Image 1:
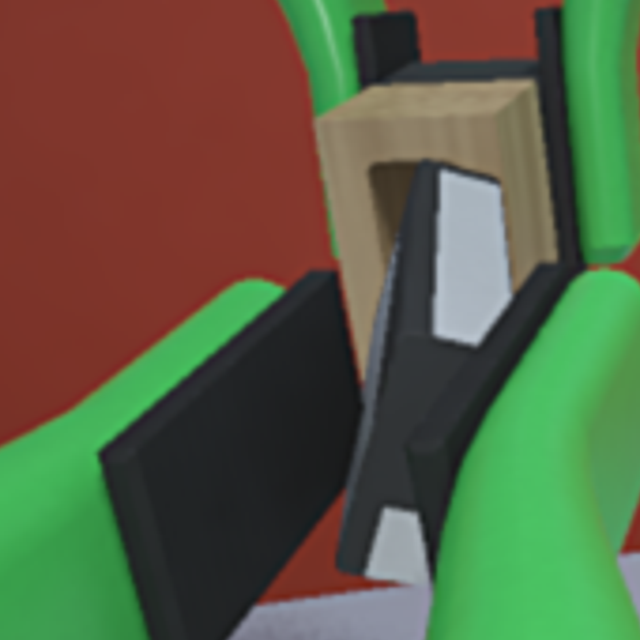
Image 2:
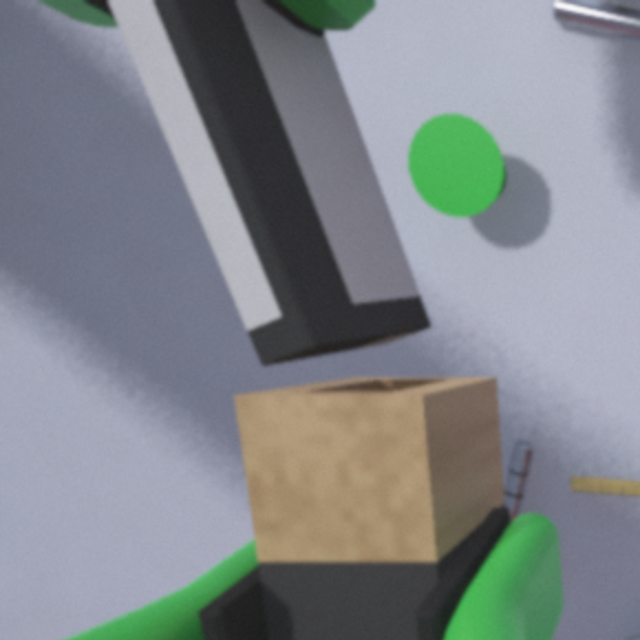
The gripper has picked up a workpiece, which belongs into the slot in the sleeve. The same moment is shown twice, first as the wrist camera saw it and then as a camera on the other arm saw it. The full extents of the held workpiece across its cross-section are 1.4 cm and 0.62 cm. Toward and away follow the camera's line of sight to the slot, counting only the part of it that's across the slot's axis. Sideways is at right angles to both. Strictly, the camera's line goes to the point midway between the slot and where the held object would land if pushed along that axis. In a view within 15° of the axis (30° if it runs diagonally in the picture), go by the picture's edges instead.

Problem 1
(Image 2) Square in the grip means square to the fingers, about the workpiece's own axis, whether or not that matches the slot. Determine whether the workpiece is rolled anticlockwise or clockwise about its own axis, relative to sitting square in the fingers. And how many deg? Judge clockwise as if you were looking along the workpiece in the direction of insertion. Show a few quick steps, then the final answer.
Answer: Across its tip, its midline runs from [284, 357] to [410, 335]
Square in the fingers, that would run from [313, 348] to [385, 343]
So it's rolled about 23° clockwise
So: 23° clockwise

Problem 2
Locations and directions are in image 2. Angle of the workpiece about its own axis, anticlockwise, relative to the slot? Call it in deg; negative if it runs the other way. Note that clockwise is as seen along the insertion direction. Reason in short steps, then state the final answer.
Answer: Across its tip, its midline runs from [284, 357] to [410, 335]
Matched to the slot, that would run from [313, 348] to [385, 343]
So it's rolled about 23° clockwise
So: -23

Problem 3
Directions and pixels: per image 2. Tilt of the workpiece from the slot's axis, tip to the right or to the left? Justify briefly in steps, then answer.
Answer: Tip at [353, 345]
20 mm back along its center line: [254, 95]
If it were straight, that would be at [325, 83]
The difference has a component of 74.4 px to the left
At about 14.3 px/mm, that's 74.4 / 14.3 = 5.2 mm
Its rear end leans asin(5.2 / 20) = 15° that way, so its tip points to the right
So: Right

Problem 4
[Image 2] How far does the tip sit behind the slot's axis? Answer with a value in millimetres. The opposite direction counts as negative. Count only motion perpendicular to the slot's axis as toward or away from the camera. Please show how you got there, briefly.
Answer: Image 2: tip at [353, 345], slot at [385, 384]
Image 1: tip at [437, 252], slot at [426, 251]
Let g be the gap along the axis, d the offset away from image 2's camera, and s the offset to the right in image 2
s ≈ -2.2 mm
In image 2 it looks 3.3 mm out along the axis: 1.0 g + 0.06 d = 3.3
In image 1 it looks 0.6 mm across the axis (right is positive): 0.95 d - 0.33 s = 0.6
Solving: g = 3.3 mm, d = -0.1 mm
So: -0.1
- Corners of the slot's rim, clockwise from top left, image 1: [365, 161], [457, 158], [484, 337], [396, 340]
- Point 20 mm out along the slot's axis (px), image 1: [330, 349]
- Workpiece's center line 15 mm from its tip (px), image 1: [433, 319]
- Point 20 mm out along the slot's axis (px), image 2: [360, 132]
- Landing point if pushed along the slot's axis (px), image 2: [357, 385]
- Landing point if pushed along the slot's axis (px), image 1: [450, 239]

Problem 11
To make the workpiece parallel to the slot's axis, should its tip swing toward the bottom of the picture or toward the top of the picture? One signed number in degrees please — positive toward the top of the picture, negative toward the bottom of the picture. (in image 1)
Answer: 1
